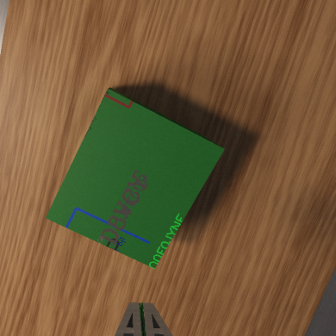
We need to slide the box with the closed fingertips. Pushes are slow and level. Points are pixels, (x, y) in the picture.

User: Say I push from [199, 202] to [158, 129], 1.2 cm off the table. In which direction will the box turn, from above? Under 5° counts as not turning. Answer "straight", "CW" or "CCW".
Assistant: CCW
